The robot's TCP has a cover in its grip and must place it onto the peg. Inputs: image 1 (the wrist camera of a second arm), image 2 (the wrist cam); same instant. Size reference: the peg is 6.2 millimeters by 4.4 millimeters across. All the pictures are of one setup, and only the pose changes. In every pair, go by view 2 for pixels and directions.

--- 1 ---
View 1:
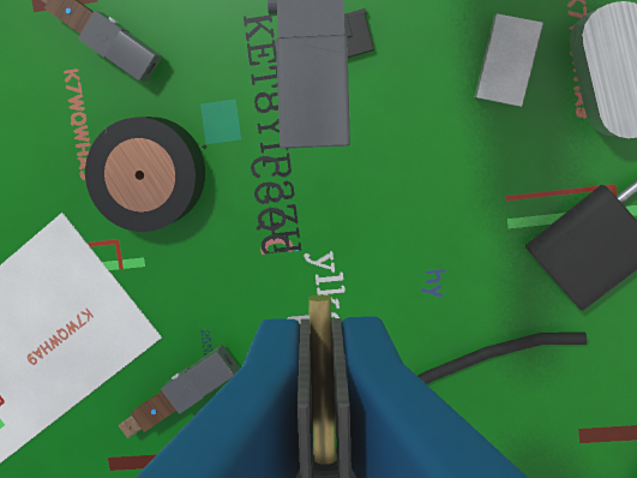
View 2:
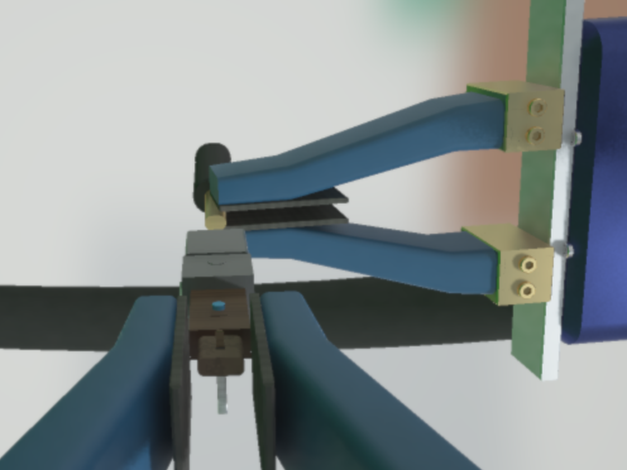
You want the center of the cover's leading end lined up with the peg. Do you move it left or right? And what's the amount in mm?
0.0 mm
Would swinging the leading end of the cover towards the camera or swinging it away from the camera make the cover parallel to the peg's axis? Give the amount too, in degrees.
0.0 deg
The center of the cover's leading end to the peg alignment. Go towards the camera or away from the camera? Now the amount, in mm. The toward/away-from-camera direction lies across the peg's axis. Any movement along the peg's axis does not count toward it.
0.0 mm
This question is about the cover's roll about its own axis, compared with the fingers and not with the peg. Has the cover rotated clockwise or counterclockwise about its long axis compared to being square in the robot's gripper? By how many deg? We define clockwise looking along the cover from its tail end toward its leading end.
0.0 deg
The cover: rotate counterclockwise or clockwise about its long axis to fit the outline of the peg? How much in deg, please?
0.0 deg
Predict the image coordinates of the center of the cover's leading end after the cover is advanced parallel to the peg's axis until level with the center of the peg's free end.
(215, 223)
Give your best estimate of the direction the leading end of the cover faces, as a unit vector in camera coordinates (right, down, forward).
[0.06, -0.26, 0.96]

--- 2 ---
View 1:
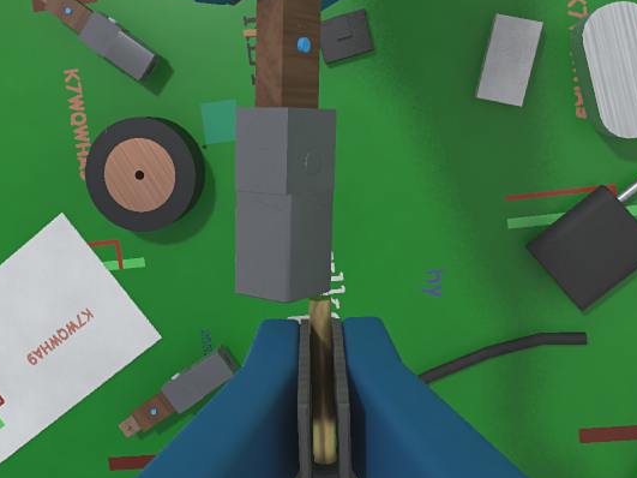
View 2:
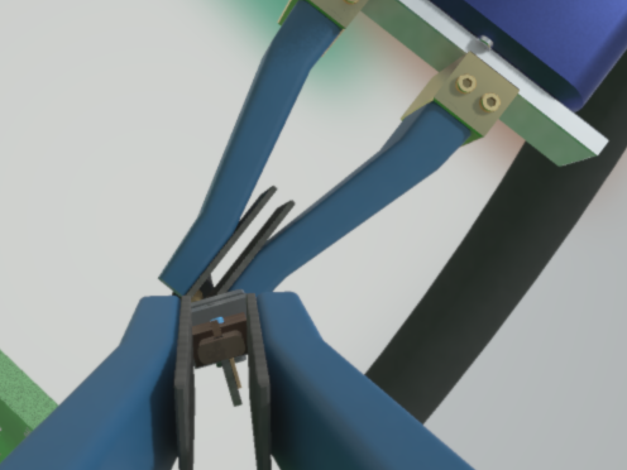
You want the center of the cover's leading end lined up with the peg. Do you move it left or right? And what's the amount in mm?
left, 7.4 mm
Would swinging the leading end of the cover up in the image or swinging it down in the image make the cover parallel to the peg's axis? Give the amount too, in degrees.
up, 2.9 deg
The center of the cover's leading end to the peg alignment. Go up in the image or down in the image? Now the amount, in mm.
up, 1.9 mm
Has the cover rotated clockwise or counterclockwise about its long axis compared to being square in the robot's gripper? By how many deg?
counterclockwise, 14.0 deg
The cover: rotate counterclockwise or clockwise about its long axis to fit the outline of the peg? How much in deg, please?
counterclockwise, 35.2 deg
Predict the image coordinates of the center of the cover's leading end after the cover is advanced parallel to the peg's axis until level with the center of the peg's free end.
(222, 319)
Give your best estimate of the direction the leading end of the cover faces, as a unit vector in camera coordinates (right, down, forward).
[0.08, 0.04, 1.00]

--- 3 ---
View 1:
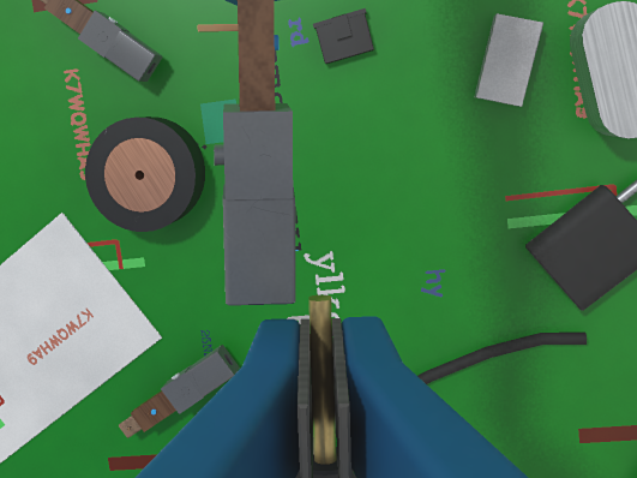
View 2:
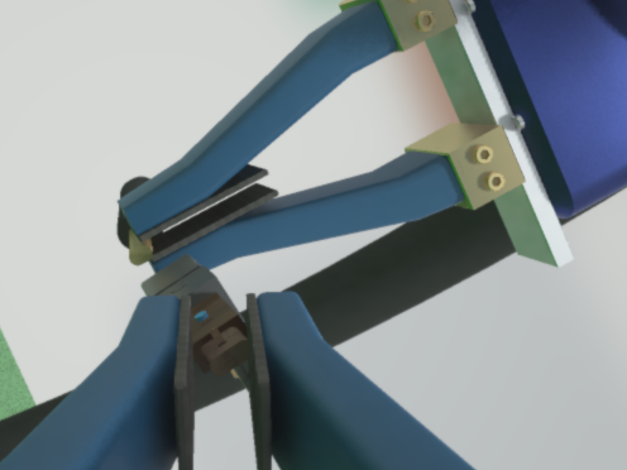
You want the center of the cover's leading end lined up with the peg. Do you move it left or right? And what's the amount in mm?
left, 9.1 mm
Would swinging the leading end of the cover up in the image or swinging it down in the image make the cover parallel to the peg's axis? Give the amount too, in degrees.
up, 5.0 deg
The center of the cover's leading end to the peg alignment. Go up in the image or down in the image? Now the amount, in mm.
up, 8.2 mm
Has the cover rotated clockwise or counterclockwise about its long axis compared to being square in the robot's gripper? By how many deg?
counterclockwise, 30.0 deg
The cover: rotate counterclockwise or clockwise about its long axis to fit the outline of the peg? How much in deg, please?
clockwise, 5.3 deg
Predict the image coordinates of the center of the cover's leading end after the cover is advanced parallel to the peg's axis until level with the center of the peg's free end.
(176, 286)
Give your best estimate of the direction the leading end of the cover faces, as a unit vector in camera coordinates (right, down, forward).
[-0.12, -0.10, 0.99]

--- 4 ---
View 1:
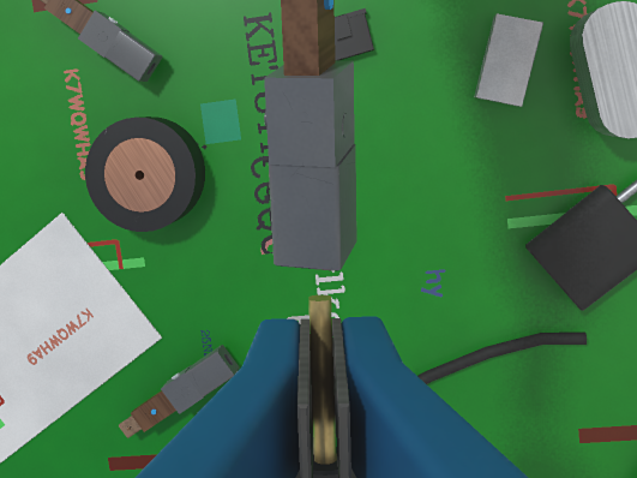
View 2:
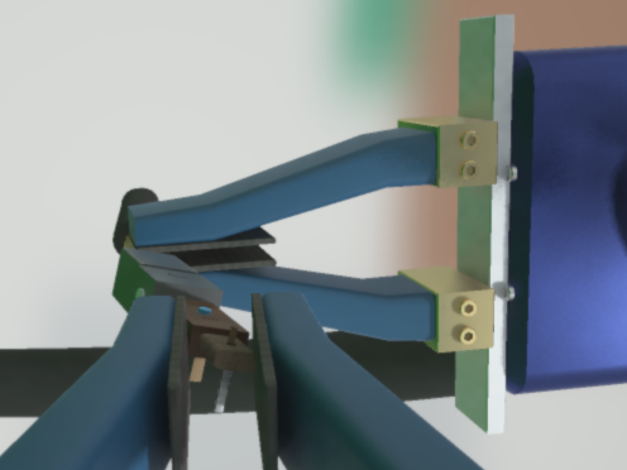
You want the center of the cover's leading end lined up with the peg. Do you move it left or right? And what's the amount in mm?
left, 3.3 mm
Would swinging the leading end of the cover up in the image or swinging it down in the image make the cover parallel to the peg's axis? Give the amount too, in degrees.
up, 0.9 deg
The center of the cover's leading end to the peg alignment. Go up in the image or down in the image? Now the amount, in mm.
up, 0.2 mm
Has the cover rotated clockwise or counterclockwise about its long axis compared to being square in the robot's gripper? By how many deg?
clockwise, 15.3 deg
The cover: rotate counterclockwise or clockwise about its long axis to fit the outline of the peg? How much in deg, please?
counterclockwise, 15.4 deg
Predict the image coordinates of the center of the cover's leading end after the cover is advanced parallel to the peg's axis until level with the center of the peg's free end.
(144, 267)
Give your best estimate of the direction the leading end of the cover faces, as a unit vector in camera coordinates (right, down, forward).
[-0.26, -0.16, 0.95]

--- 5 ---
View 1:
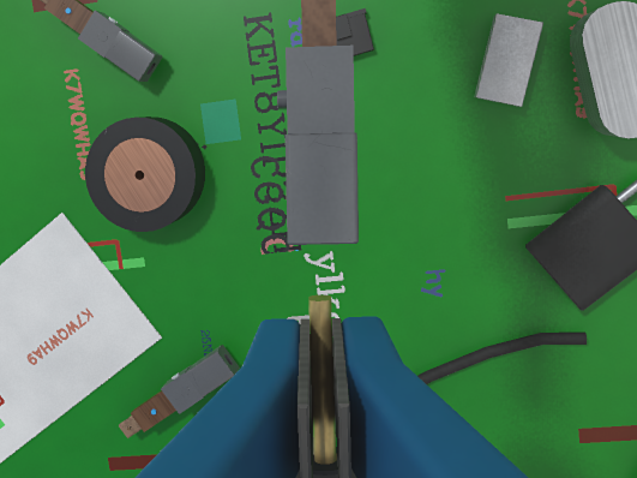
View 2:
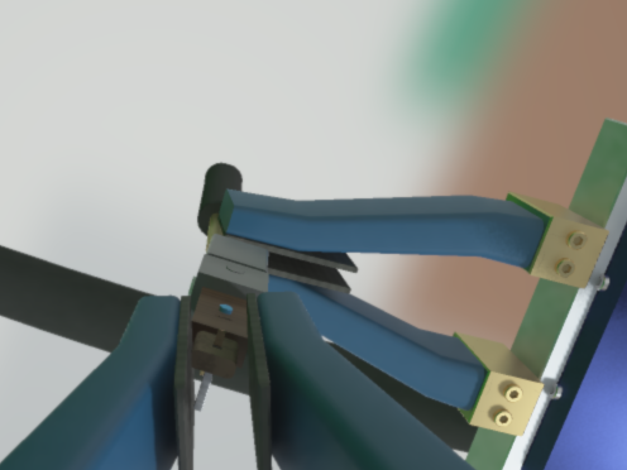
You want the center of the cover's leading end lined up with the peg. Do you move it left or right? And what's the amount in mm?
left, 4.5 mm
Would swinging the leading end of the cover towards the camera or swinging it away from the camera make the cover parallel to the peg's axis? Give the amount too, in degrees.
towards, 1.5 deg
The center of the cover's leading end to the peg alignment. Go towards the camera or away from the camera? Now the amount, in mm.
towards, 0.1 mm
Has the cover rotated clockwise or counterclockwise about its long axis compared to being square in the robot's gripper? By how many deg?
clockwise, 18.6 deg
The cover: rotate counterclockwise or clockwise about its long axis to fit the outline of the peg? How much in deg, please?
counterclockwise, 0.3 deg
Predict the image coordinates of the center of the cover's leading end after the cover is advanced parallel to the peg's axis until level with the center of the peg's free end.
(234, 252)
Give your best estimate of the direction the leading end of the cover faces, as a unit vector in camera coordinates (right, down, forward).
[0.15, -0.21, 0.97]
